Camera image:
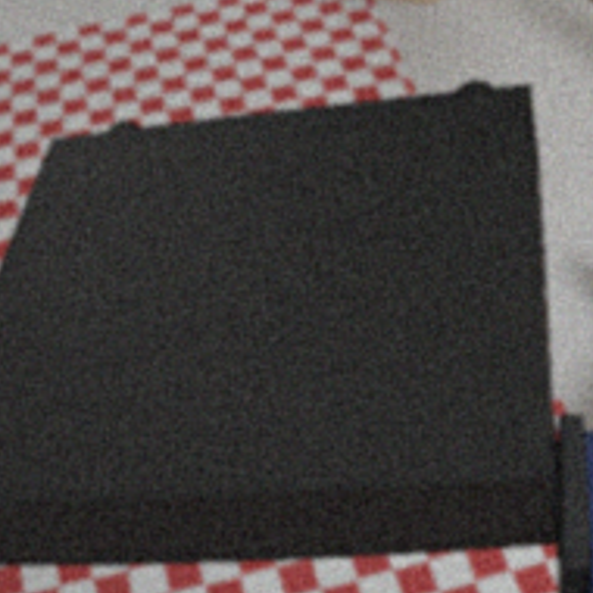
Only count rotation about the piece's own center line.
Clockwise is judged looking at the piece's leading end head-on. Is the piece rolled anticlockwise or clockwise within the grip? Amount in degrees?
7.4° clockwise
